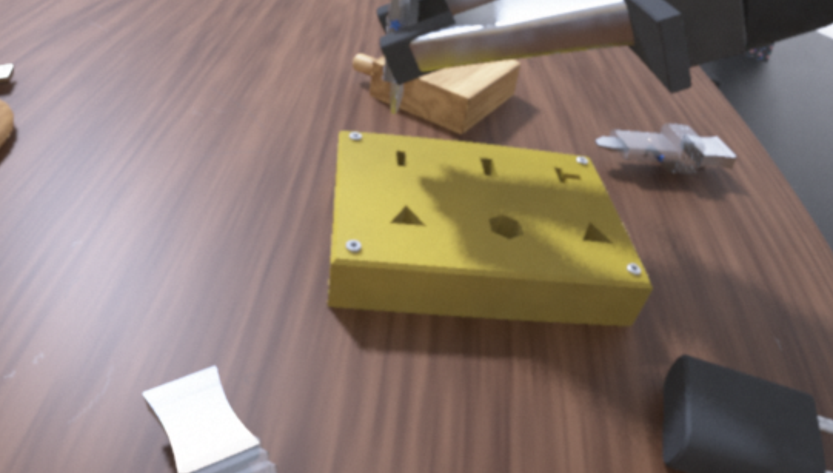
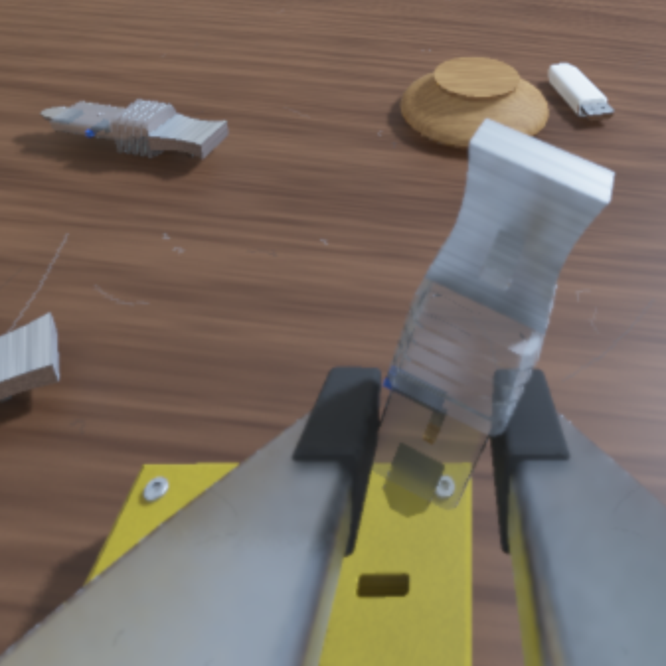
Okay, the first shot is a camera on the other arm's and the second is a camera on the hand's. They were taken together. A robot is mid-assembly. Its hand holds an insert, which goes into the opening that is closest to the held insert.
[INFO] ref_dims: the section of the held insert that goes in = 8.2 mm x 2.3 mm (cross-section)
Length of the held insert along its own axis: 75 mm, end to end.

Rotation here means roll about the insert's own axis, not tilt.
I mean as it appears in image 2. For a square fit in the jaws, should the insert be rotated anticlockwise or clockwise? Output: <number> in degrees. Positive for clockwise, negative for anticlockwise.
-19
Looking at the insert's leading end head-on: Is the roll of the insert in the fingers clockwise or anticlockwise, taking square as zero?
Anticlockwise
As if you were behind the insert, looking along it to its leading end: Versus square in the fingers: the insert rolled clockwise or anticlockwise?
Clockwise
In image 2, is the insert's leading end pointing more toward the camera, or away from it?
Away
